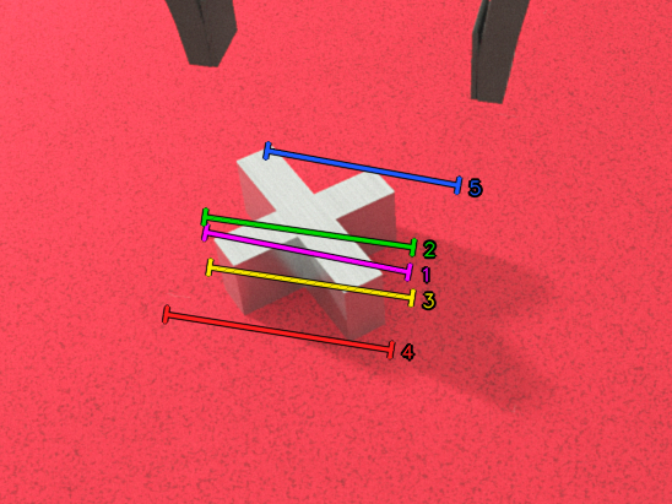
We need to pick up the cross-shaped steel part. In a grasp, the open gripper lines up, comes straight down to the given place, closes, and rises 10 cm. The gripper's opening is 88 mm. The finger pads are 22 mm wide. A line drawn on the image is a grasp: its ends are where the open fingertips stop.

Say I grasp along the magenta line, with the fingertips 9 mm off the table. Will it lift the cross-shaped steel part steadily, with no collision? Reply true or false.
true
